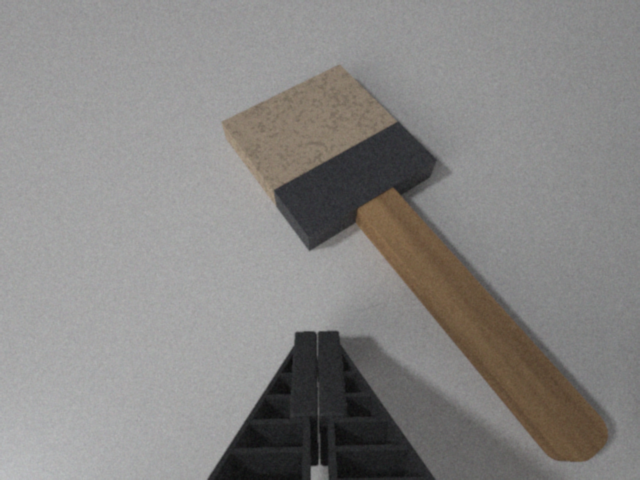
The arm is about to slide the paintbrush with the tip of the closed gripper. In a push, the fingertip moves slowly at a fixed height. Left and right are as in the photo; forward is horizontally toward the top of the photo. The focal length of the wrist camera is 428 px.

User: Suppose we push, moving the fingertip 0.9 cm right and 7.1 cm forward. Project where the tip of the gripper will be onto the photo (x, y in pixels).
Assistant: (338, 183)

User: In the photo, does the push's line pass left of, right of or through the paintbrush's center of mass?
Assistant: Left of it

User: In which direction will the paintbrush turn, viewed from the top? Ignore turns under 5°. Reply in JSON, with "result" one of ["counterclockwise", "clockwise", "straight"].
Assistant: {"result": "clockwise"}

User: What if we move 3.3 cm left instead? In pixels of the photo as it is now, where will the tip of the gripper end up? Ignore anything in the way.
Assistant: (223, 354)

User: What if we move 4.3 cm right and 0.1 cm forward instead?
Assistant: (440, 352)

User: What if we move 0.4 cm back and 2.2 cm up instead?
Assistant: (317, 350)

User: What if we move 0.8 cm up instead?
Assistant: (317, 348)

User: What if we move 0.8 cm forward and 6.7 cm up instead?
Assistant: (316, 252)

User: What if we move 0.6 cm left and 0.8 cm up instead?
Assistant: (299, 348)

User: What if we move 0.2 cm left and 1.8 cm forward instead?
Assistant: (310, 303)
